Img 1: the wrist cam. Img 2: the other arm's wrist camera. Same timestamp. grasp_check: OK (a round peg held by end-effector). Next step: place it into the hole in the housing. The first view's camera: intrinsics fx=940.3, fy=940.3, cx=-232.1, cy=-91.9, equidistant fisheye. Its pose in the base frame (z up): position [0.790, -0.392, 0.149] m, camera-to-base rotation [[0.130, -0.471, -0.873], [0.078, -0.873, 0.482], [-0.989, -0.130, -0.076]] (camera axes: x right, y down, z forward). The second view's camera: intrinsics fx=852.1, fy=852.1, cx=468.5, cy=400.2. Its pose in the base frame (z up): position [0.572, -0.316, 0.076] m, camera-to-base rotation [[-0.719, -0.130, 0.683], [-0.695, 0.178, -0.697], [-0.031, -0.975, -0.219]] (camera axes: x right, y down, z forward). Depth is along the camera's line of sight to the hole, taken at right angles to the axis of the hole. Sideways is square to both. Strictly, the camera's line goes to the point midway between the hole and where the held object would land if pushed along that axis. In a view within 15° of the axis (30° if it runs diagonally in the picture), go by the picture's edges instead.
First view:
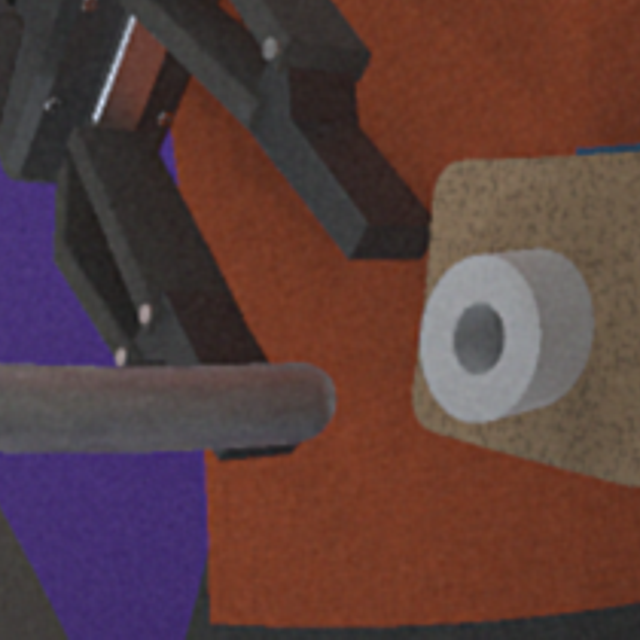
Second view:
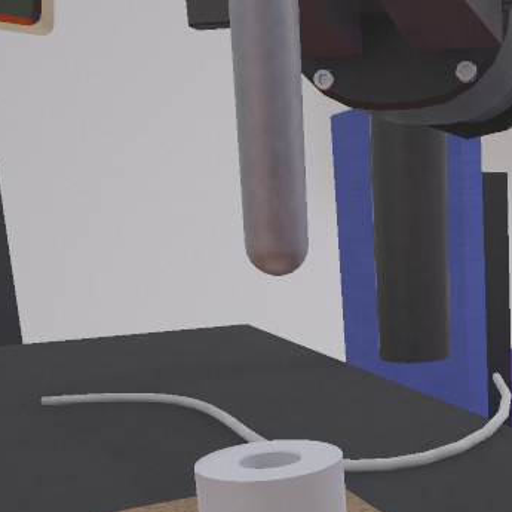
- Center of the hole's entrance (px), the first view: (477, 339)
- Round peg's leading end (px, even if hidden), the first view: (329, 400)
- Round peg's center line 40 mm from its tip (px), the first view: (26, 408)
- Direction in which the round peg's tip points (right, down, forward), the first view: [0.99, 0.12, -0.05]
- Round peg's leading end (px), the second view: (278, 274)
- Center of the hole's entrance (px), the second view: (269, 458)
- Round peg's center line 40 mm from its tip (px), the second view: (264, 7)
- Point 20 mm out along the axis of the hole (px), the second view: (259, 340)
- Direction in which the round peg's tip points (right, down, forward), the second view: [-0.02, 0.94, 0.33]
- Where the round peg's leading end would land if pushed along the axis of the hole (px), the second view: (292, 451)
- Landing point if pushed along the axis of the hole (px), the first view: (482, 373)

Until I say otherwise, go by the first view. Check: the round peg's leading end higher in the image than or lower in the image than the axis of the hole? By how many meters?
Lower, 0.0050 m

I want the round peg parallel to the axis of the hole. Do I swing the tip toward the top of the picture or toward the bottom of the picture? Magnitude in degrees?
Up, 3°

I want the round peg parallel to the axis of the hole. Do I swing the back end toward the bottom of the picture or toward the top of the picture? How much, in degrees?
Down, 3°

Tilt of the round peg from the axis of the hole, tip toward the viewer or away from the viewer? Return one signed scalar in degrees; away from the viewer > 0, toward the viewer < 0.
-7
